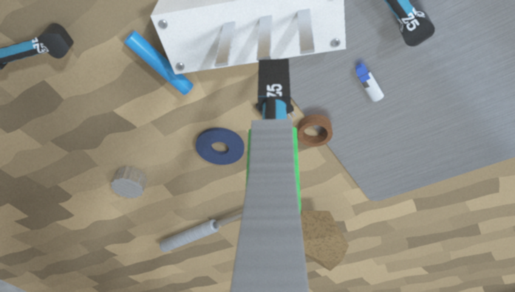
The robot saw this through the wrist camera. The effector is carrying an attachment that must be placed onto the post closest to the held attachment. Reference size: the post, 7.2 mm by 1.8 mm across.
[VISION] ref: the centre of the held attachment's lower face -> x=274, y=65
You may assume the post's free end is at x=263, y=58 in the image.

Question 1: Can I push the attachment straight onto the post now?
Not yet. Swing the attachment's tail end 6° toward the viewer, pivoting on its leading end. Twist it 8° anticlockwise, as seen from its tail end. Shift the attachment 5.1 mm to the left and 0.9 mm away from the viewer. Then slide it straight on.

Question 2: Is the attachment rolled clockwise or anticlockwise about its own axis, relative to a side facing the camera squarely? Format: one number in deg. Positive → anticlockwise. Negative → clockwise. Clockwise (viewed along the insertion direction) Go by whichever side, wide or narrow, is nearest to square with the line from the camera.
2
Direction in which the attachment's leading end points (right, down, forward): [0.02, -0.78, 0.62]
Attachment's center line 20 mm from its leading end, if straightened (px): x=273, y=92
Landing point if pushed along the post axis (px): x=274, y=57
